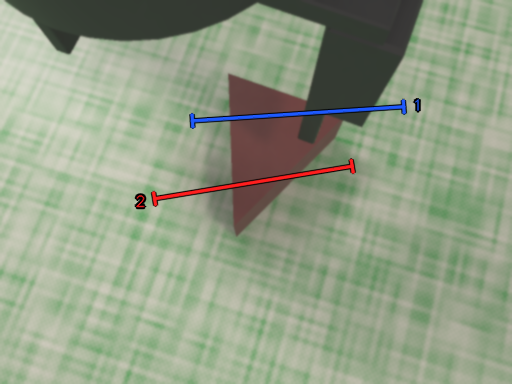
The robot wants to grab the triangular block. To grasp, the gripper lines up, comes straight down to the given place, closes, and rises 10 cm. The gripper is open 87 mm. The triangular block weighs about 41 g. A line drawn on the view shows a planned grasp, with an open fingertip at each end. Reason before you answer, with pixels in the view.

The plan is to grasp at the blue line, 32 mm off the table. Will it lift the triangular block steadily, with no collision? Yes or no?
Open fingertips: (192, 120) and (403, 106)
Way in: clear.
Between the pads: nothing. They close 4 mm short of it.
Answer: No
